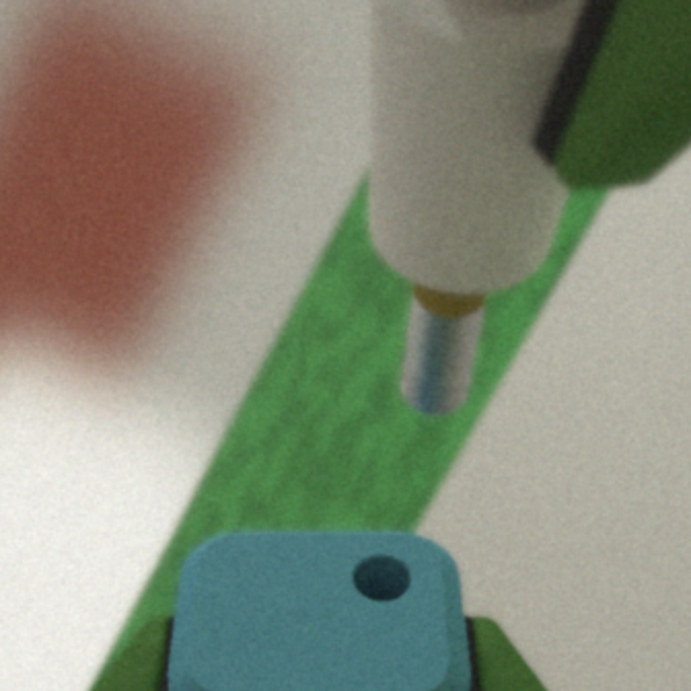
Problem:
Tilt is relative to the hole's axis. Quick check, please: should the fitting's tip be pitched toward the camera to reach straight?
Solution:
Yes
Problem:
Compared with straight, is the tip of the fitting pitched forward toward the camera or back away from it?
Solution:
The tip is pitched back away from the camera.
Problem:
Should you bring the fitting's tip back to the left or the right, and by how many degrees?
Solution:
The right, 2.7°
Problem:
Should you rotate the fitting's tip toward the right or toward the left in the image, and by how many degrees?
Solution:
Toward the right, 2.7°
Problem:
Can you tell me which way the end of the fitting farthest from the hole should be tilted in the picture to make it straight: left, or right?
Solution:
Left
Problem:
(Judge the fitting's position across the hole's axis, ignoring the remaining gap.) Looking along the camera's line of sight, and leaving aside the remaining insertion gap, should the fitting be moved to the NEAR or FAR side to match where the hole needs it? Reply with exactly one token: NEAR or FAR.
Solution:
FAR
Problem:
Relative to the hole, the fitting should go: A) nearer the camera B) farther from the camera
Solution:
B
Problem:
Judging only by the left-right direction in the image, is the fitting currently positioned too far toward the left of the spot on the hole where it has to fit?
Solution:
No
